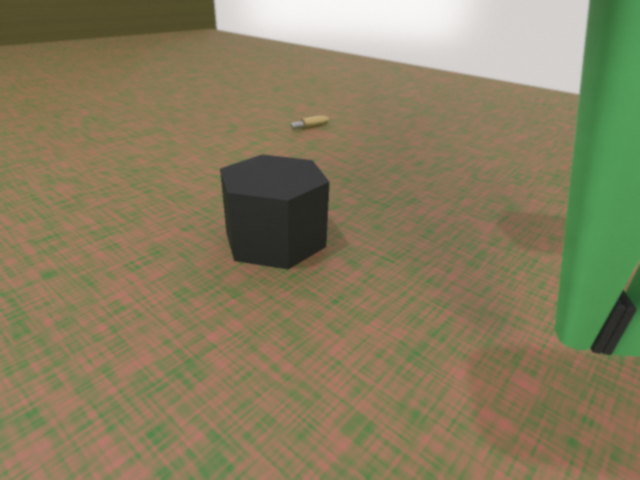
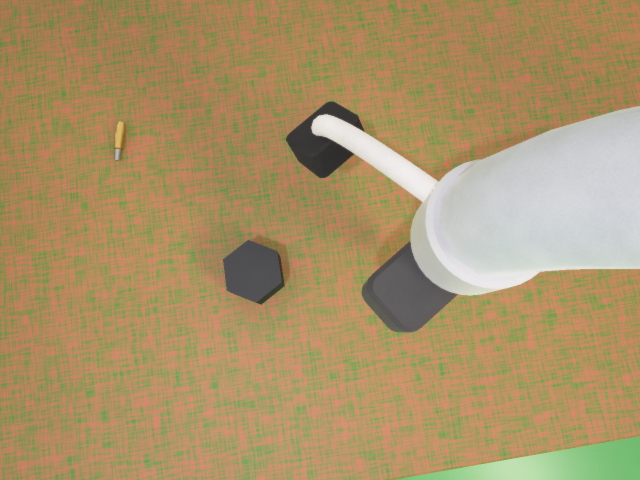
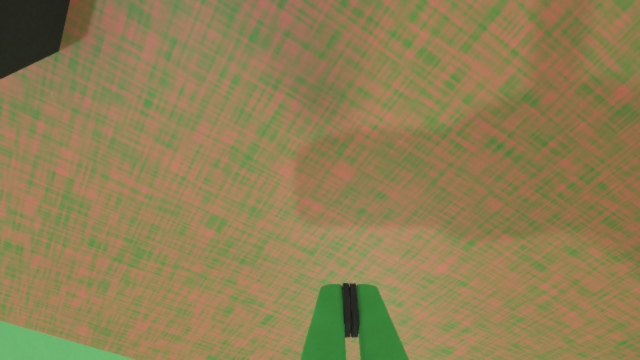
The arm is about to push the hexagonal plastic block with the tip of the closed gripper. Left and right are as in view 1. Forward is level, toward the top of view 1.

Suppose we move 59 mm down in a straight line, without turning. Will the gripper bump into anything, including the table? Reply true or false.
true
